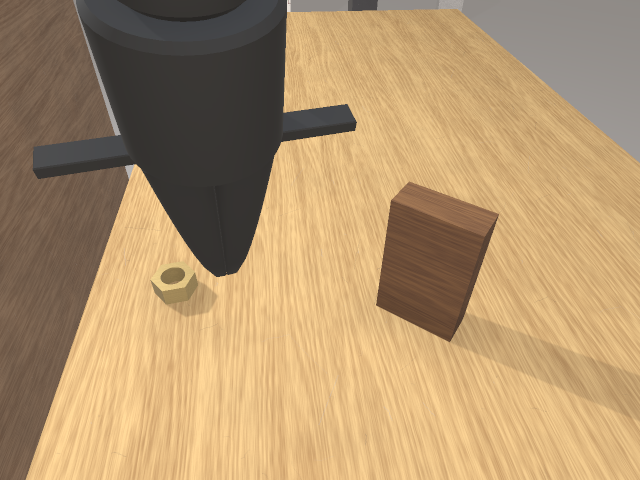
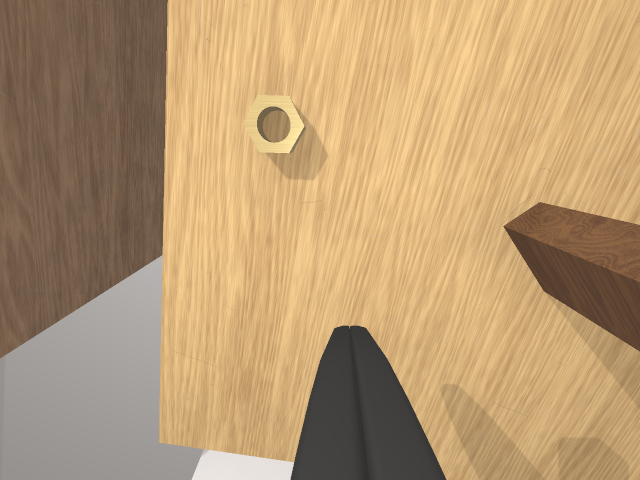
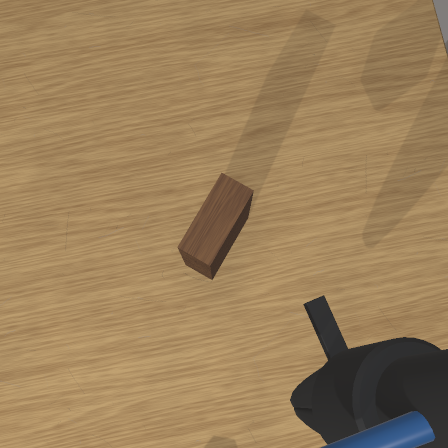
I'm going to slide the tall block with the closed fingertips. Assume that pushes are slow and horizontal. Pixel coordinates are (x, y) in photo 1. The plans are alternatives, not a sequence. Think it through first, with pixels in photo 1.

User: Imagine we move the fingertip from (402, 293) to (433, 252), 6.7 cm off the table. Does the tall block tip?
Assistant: Center of mass: (430, 265)
The push is 6.7 cm up, and the edge of the base is 1.4 cm past the center of mass.
Tipping takes table friction over about 0.2, and most tables have more.
Answer: Yes

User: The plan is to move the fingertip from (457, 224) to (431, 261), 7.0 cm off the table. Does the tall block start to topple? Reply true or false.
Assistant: Center of mass: (430, 265)
The push is 7.0 cm up, and the edge of the base is 1.4 cm past the center of mass.
Tipping takes table friction over about 0.2, and most tables have more.
Answer: true
